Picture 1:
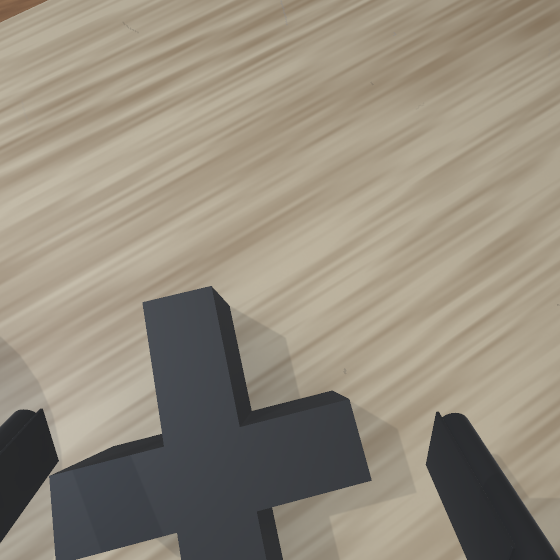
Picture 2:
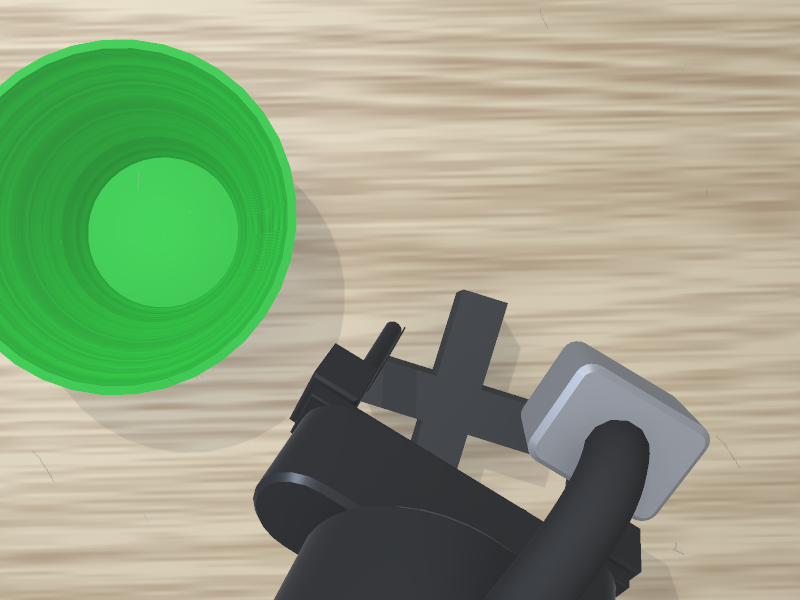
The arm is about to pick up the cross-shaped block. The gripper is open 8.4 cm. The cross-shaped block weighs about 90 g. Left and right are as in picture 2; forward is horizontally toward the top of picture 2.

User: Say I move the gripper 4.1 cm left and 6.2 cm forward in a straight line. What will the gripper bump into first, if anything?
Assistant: The bowl
